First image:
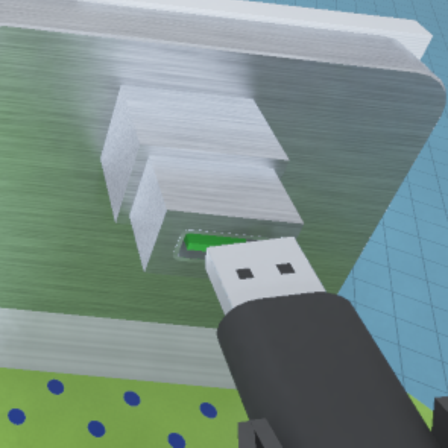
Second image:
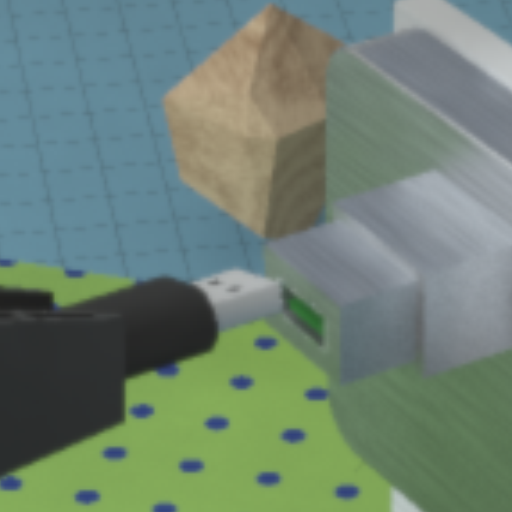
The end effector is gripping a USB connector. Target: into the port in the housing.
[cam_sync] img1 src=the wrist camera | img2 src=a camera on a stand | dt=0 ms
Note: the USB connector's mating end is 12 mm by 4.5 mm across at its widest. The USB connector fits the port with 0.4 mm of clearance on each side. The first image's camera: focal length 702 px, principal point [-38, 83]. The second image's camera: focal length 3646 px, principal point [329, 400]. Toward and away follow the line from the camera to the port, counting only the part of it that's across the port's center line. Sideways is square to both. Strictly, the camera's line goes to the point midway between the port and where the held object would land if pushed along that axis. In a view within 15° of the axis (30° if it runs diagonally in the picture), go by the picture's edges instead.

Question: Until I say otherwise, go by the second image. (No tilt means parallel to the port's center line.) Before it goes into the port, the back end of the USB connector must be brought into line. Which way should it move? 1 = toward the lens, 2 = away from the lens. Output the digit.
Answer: 2

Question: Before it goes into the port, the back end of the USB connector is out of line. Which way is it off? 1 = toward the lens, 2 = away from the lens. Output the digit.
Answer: 1

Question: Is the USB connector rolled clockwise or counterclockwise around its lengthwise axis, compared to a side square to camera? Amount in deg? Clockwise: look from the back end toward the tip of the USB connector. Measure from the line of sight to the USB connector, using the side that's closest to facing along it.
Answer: clockwise, 18.6°

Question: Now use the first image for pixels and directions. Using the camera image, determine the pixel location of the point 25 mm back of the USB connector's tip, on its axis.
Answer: [330, 416]

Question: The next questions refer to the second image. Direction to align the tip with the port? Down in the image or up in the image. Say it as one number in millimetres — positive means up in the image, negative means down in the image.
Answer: -5.2

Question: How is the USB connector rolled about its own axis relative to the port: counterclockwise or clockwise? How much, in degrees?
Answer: counterclockwise, 15.9°

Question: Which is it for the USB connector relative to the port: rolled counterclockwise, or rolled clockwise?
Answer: counterclockwise

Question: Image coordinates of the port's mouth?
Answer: [301, 314]

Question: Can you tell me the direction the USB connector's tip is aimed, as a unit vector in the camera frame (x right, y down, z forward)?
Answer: [0.83, -0.28, 0.48]

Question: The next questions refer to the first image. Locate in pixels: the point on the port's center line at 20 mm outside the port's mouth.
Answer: [266, 361]

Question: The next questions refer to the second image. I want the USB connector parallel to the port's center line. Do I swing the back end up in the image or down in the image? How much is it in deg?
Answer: down, 0.1°

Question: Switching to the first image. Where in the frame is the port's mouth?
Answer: [221, 248]

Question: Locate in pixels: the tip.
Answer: [248, 252]

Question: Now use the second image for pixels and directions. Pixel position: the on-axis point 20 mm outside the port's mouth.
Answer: [181, 353]

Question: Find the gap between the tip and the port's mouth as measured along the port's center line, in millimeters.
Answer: 6.8 mm

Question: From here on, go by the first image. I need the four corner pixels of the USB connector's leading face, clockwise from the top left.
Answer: [205, 246], [293, 235], [291, 258], [205, 269]

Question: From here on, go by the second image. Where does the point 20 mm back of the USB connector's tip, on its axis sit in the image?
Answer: [140, 328]

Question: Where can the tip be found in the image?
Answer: [260, 290]

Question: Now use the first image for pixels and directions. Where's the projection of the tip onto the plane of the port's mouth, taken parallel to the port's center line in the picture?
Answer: [234, 219]

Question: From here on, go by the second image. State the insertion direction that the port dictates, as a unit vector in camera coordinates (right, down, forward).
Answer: [0.85, -0.29, 0.44]

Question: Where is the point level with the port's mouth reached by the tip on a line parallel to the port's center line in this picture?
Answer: [300, 276]

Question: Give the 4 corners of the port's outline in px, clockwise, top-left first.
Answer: [278, 279], [324, 318], [324, 349], [279, 310]

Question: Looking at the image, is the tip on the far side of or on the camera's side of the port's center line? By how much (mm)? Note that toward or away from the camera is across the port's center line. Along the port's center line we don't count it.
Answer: camera's side, 3.5 mm

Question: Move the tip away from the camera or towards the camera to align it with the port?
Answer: away
